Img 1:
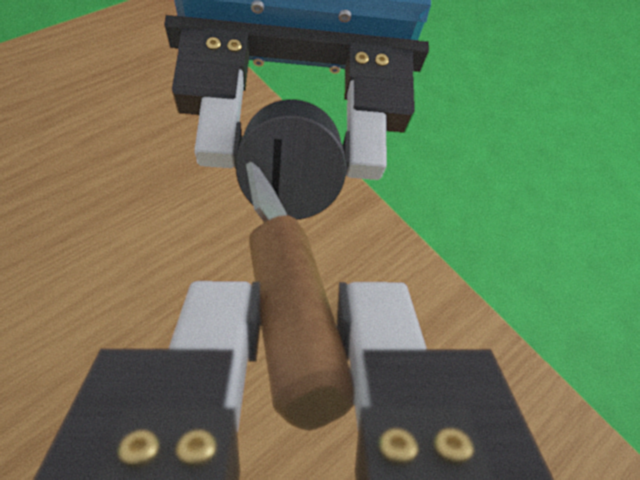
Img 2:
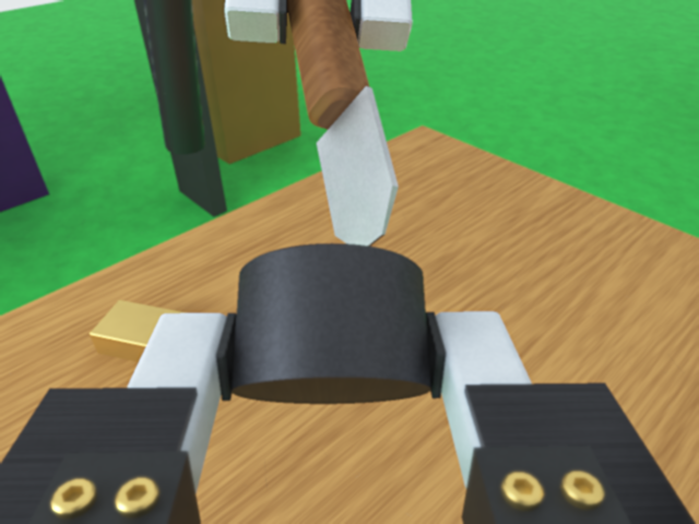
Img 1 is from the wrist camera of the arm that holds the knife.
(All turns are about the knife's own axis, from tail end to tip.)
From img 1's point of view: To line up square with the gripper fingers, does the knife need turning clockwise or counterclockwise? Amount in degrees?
clockwise, 29°
